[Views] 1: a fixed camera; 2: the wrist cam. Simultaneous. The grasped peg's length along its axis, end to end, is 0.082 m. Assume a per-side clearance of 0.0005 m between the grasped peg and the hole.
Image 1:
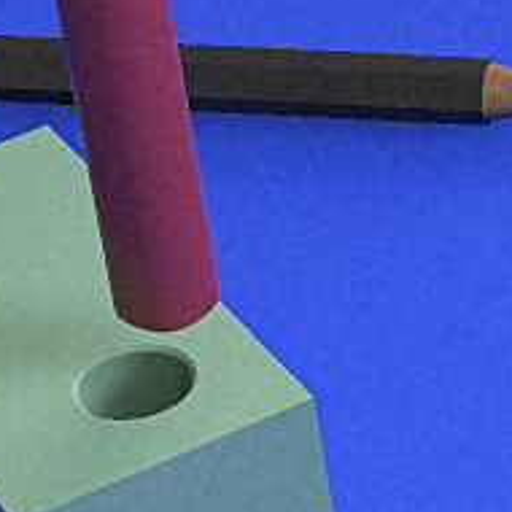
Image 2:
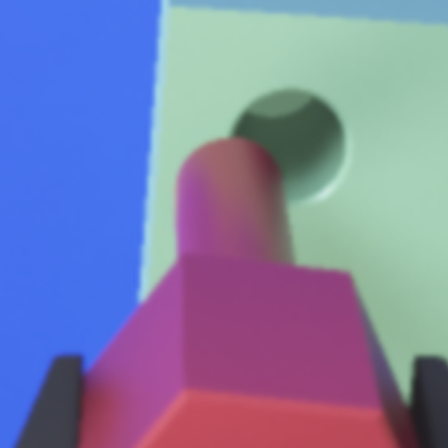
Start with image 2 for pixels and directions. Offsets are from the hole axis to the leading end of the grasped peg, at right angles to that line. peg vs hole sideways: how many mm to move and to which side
7 mm, right
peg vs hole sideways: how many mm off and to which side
7 mm, left
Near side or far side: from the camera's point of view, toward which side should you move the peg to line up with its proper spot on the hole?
Near side
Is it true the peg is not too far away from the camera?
No
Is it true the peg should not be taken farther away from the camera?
Yes
